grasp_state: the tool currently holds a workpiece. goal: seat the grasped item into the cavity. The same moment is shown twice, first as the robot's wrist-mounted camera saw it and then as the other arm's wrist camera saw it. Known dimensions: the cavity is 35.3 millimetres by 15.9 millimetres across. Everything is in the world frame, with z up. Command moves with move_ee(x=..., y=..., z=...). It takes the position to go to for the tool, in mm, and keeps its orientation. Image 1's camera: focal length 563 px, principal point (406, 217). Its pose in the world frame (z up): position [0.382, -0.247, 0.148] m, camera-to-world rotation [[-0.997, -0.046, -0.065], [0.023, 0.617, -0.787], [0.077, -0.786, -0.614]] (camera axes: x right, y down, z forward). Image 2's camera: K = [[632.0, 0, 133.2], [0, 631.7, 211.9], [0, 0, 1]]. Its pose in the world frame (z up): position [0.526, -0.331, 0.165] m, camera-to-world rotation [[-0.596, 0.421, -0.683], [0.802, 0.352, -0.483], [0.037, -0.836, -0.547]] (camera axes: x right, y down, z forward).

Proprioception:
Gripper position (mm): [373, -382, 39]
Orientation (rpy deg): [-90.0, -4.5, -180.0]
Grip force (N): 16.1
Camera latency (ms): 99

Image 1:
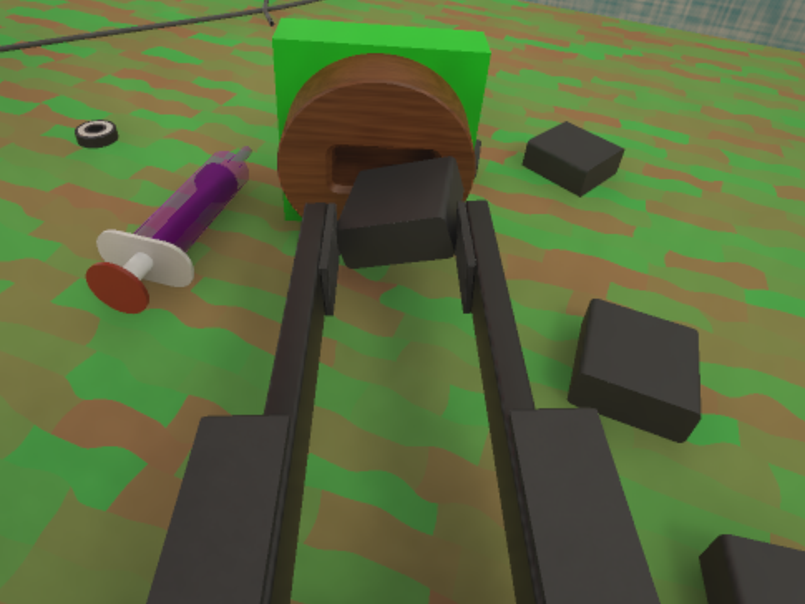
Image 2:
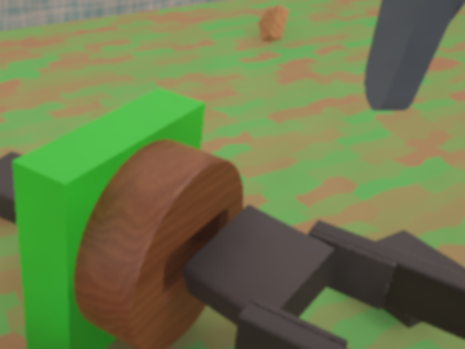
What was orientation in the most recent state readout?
[-90.0, -4.5, -180.0]

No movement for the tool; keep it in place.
move_ee(x=373, y=-382, z=39)

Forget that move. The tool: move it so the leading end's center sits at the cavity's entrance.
move_ee(x=382, y=-386, z=40)
